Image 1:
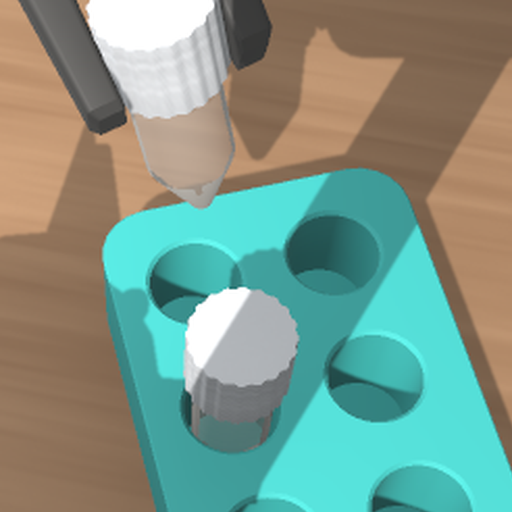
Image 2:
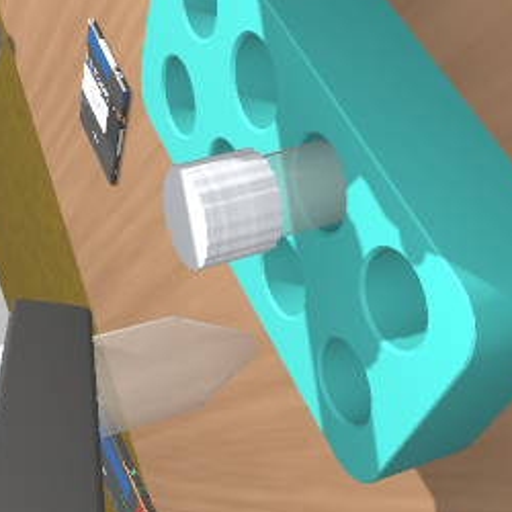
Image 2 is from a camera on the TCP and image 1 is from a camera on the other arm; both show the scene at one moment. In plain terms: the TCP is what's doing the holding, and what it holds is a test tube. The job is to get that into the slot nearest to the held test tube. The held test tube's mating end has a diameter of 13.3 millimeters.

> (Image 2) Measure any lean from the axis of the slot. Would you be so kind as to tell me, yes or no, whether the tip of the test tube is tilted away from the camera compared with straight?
Yes
